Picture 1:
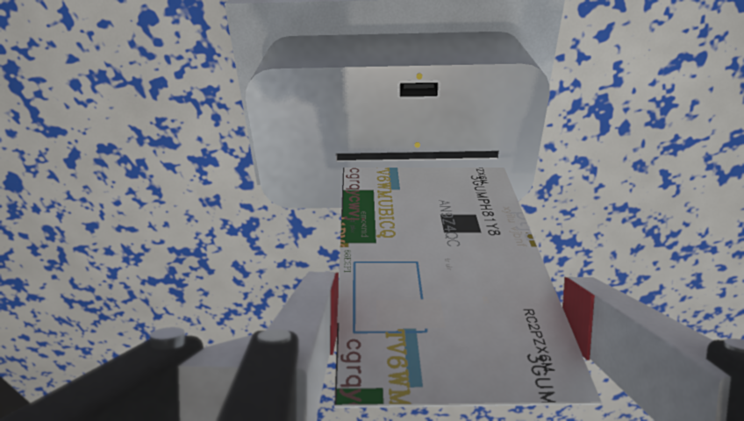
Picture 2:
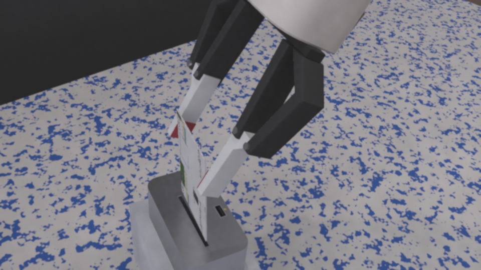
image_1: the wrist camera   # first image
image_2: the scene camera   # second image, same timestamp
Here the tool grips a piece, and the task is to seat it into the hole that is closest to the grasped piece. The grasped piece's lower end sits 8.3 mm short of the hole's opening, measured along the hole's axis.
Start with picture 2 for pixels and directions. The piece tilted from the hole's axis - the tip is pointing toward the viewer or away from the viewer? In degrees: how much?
3 degrees away
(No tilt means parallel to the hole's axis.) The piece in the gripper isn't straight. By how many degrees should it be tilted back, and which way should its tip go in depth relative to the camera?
3°, tip toward the camera
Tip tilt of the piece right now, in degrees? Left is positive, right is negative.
-3°
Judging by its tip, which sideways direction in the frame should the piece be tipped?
Left
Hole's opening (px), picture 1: x=416, y=156
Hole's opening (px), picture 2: x=192, y=219
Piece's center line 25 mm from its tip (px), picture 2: x=192, y=193
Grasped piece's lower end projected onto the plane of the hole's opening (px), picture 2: x=193, y=221
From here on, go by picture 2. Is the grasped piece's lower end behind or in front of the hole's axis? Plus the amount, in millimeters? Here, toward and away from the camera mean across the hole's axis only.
1.7 mm in front
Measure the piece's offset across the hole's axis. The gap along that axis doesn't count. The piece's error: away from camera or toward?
Toward the camera.
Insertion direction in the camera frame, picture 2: [-0.08, 0.77, 0.63]
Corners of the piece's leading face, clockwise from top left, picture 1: x=347, y=167, x=500, y=167, x=499, y=169, x=347, y=169
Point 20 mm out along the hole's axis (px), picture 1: x=420, y=186
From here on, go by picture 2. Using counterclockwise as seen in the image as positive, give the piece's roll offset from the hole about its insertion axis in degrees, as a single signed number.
-2
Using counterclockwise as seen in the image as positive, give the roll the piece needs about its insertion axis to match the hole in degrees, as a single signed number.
2
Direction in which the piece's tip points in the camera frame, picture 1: [-0.02, -0.62, 0.78]
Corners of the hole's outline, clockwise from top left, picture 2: x=178, y=196, x=181, y=195, x=208, y=245, x=205, y=246
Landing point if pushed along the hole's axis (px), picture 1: x=422, y=156
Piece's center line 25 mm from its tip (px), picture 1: x=432, y=215
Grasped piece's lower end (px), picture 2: x=193, y=214
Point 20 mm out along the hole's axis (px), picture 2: x=193, y=202
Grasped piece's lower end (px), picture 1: x=423, y=168
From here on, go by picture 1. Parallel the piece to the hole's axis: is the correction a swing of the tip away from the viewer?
Yes
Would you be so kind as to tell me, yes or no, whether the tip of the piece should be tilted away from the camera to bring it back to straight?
Yes
